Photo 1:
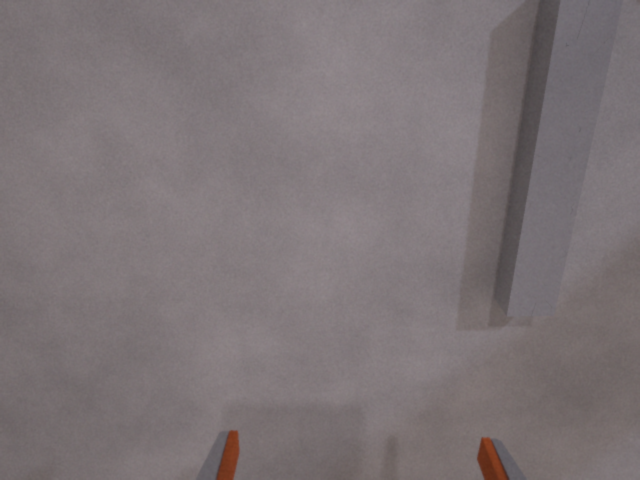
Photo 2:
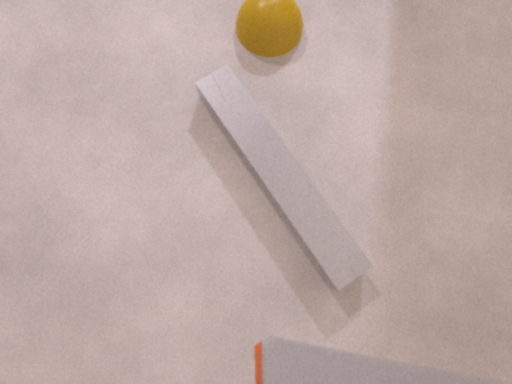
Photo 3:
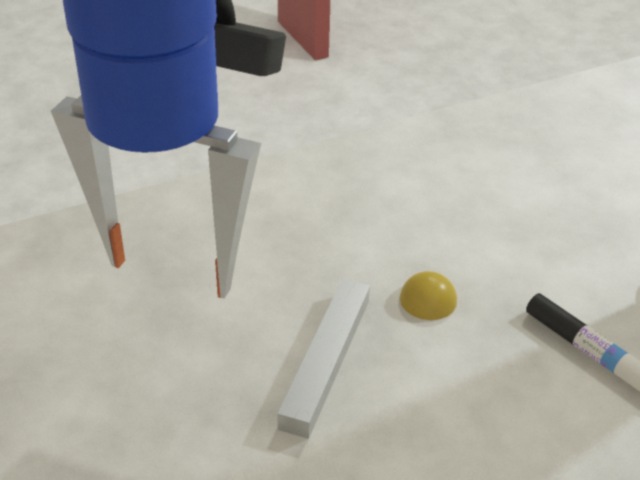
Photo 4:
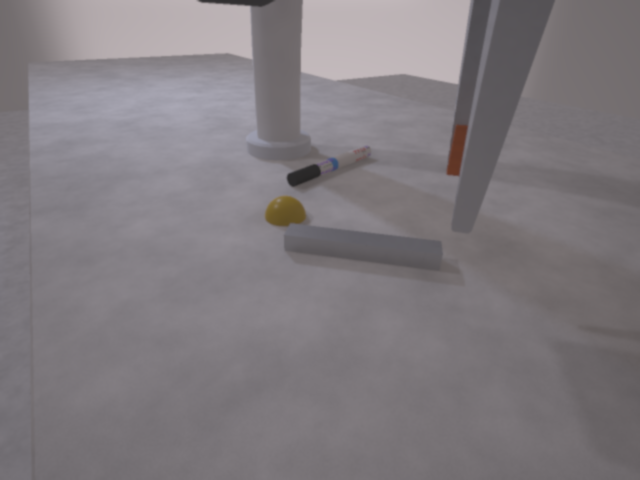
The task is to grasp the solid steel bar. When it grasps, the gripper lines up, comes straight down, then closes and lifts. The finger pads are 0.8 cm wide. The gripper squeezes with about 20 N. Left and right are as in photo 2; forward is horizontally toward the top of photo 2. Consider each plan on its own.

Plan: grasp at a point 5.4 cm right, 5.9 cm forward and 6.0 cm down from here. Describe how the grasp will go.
The fingers miss it, and close on air.

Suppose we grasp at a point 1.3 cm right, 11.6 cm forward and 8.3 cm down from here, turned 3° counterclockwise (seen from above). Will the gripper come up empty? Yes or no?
No

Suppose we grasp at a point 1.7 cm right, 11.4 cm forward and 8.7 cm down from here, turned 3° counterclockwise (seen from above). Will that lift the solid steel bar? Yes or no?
Yes

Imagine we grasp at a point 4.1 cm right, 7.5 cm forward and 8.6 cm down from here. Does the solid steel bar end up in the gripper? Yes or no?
Yes

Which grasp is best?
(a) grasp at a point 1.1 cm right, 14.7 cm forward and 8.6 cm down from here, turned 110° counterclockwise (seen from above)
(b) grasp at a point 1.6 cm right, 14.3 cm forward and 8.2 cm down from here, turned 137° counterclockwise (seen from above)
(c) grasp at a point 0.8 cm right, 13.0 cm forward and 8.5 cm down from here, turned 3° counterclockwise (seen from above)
(c)
